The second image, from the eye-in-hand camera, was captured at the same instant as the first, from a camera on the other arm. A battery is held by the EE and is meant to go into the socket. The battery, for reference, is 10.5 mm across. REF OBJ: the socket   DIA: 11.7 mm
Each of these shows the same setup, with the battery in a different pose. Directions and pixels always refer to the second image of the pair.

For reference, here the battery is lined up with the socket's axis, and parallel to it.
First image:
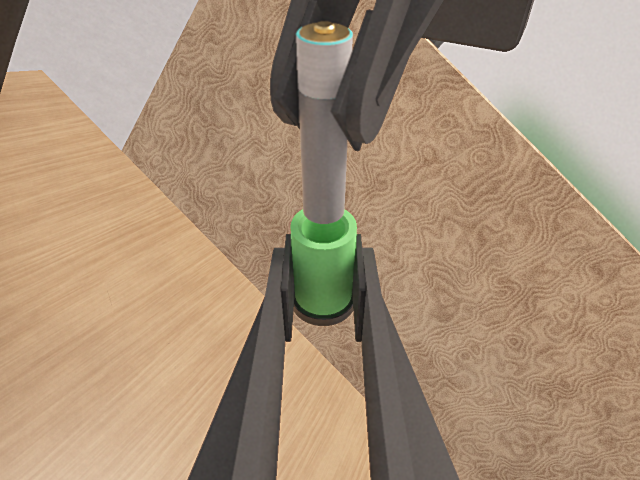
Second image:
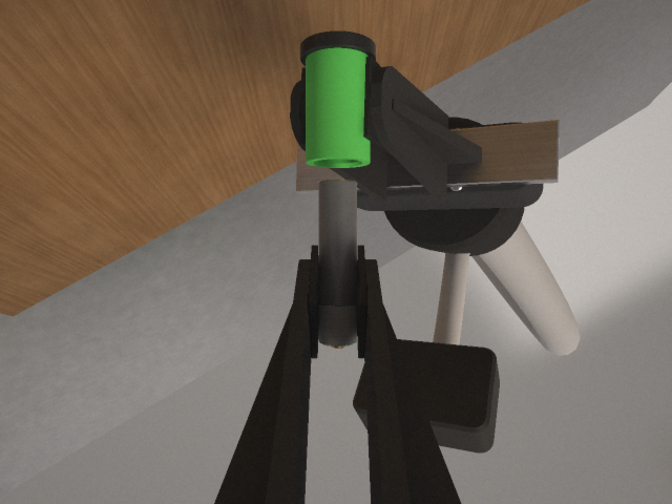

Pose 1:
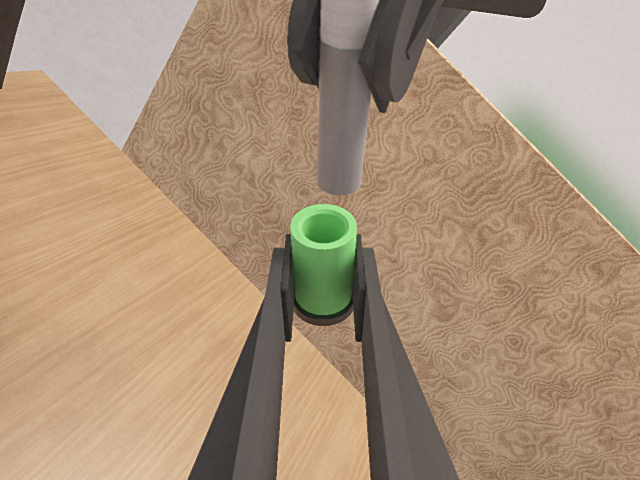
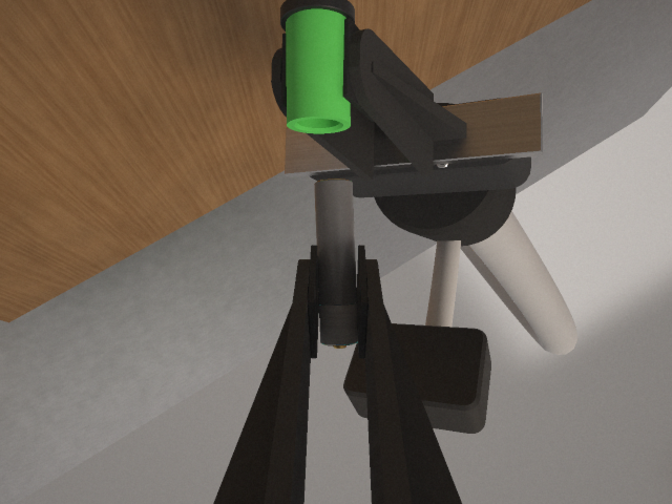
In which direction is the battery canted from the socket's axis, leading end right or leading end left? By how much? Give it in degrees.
Left, 2 degrees

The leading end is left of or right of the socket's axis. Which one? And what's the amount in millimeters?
Right, 4 mm

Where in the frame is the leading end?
(333,181)

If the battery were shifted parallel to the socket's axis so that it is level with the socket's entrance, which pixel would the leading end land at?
(332,125)

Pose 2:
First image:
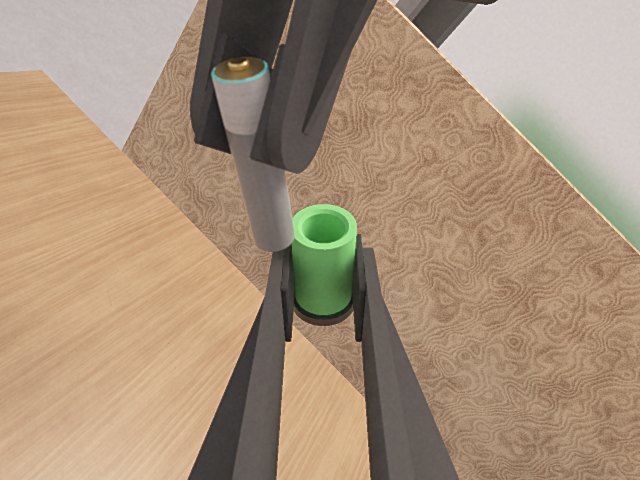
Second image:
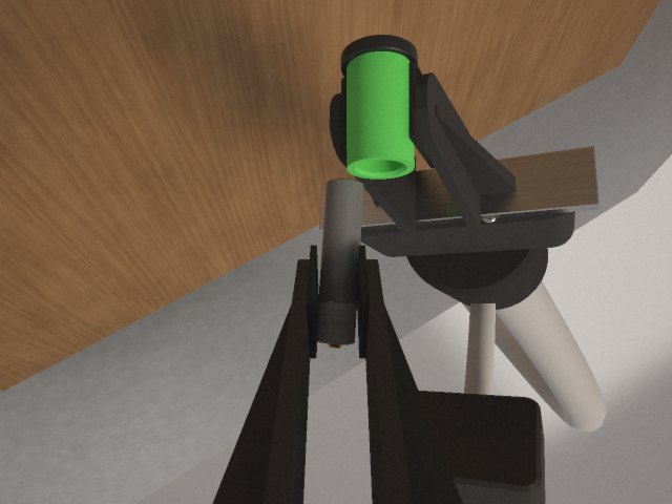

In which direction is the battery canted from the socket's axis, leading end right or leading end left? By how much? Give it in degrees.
Right, 4 degrees

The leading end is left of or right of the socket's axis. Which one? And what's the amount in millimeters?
Left, 9 mm

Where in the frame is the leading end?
(345,183)

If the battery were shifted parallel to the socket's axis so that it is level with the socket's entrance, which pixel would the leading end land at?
(345,180)

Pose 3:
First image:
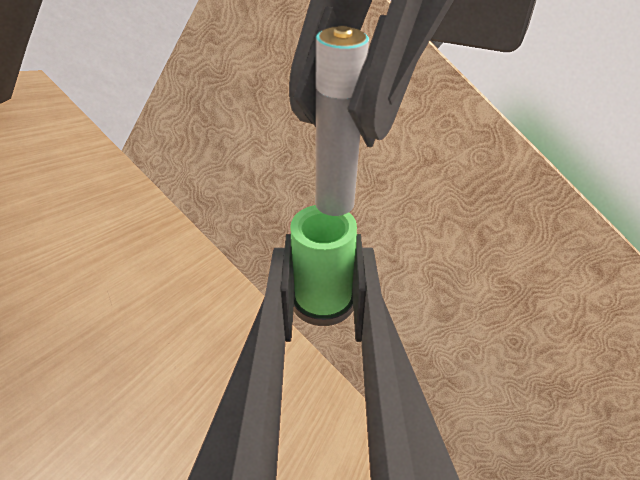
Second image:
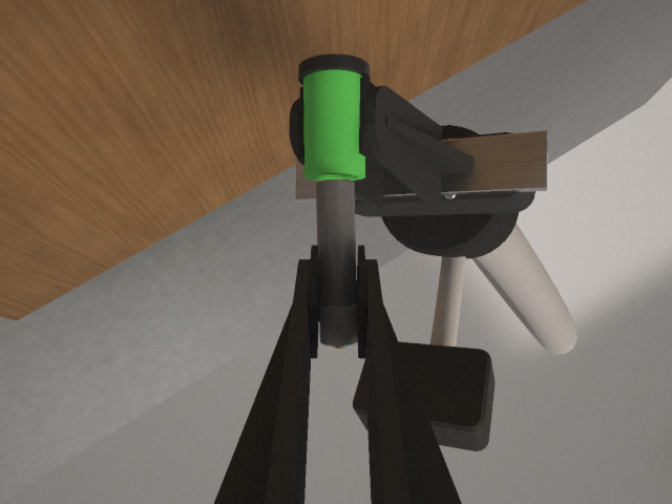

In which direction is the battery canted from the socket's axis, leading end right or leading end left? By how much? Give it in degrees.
Left, 1 degree

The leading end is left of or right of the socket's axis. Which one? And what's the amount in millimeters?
0 mm

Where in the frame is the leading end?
(334,181)

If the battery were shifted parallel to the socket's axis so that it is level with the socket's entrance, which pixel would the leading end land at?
(334,174)
